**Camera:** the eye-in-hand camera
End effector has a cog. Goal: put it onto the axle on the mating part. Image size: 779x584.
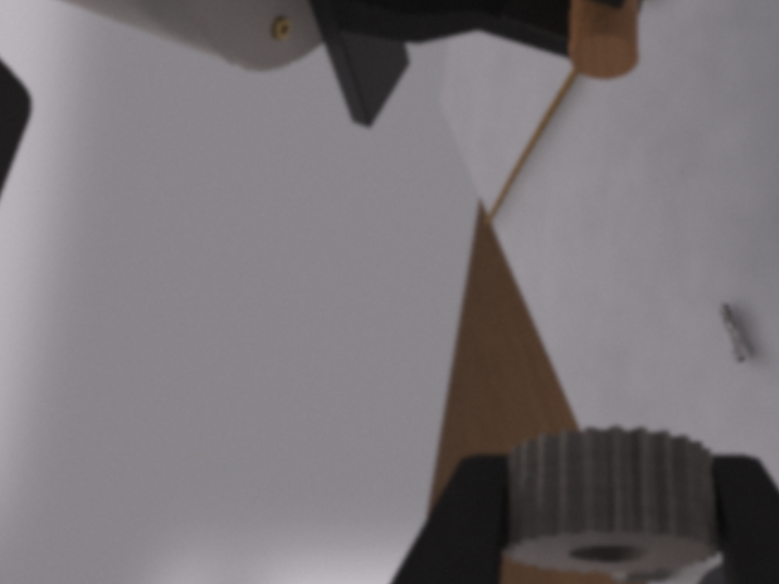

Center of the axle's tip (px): [604, 58]
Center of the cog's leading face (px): [609, 458]
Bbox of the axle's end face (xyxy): [569, 35, 638, 79]
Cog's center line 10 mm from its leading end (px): [610, 524]
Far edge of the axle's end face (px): [604, 79]
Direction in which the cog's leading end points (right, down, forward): [0.00, -0.84, 0.55]
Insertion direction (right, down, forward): [0.02, -0.88, 0.48]
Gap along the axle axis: 67.2 mm
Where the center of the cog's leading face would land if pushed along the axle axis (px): [611, 111]
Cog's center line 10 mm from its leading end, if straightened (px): [609, 525]
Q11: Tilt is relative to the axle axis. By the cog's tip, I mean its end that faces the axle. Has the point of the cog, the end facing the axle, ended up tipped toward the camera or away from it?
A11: Away from it
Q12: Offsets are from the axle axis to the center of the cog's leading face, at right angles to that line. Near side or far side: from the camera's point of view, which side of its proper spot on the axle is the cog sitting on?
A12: Far side
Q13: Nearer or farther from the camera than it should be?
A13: farther
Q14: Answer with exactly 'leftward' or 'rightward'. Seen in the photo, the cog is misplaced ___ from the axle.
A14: rightward
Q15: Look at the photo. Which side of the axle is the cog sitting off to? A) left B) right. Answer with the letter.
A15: B
